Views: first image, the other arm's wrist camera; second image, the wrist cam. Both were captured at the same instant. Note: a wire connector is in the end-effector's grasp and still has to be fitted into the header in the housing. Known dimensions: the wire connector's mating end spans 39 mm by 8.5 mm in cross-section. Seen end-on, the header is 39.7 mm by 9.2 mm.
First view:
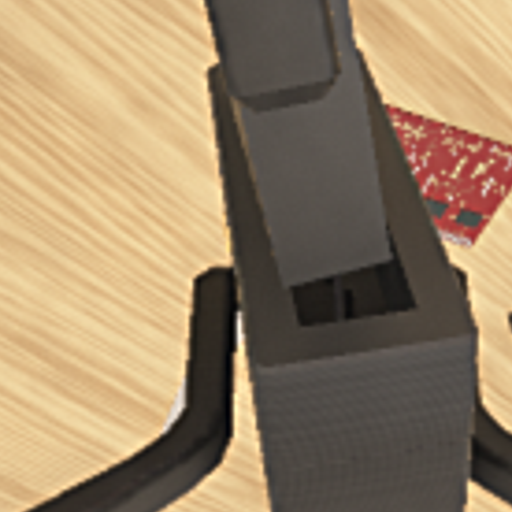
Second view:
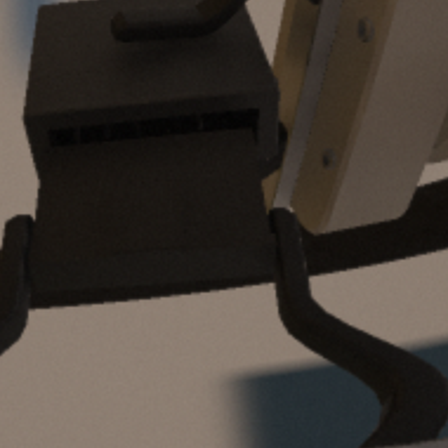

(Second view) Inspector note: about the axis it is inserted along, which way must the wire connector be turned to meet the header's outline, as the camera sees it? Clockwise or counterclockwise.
clockwise
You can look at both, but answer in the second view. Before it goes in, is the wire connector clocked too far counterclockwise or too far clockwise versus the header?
counterclockwise
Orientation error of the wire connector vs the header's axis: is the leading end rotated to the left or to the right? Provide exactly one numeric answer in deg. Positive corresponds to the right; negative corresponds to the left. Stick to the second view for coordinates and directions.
3.3
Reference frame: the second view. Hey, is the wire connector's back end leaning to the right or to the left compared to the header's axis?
left
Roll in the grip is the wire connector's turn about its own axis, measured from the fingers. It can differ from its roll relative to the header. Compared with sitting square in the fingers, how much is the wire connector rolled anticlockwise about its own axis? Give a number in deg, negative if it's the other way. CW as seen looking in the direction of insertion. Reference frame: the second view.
5.6
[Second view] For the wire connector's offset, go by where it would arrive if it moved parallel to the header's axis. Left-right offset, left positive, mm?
1.4 mm
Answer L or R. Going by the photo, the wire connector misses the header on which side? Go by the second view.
L
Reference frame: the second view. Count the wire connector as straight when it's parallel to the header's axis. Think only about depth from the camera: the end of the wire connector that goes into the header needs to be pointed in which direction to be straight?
Away from the camera
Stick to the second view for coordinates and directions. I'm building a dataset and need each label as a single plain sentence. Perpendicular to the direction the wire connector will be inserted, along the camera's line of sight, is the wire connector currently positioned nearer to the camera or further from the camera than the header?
It is positioned further from the camera.
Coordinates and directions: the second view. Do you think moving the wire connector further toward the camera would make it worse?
No
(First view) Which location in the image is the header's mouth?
(317, 173)
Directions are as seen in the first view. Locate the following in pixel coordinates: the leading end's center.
(293, 152)
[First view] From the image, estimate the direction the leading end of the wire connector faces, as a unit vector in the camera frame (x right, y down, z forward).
[0.18, 0.82, 0.54]
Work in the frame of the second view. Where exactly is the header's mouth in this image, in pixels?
(154, 138)
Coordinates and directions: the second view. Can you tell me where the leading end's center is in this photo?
(149, 152)
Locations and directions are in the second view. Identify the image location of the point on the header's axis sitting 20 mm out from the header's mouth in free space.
(163, 214)
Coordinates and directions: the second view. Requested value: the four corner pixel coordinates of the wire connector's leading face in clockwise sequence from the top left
(43, 146), (251, 126), (251, 157), (53, 176)
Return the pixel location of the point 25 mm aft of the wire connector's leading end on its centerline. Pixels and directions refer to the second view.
(151, 262)
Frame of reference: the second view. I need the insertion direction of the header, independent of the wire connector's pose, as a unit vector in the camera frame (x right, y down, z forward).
[-0.05, -0.66, 0.75]
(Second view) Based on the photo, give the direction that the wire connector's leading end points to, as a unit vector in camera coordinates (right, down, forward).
[0.00, -0.74, 0.67]
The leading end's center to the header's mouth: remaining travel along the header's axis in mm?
1.7 mm
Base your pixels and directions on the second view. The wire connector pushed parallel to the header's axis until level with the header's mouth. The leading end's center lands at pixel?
(148, 146)
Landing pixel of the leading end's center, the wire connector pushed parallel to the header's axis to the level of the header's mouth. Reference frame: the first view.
(294, 167)
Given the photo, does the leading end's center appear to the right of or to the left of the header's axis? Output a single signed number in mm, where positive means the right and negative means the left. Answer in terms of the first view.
-2.1
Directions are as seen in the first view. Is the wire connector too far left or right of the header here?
left
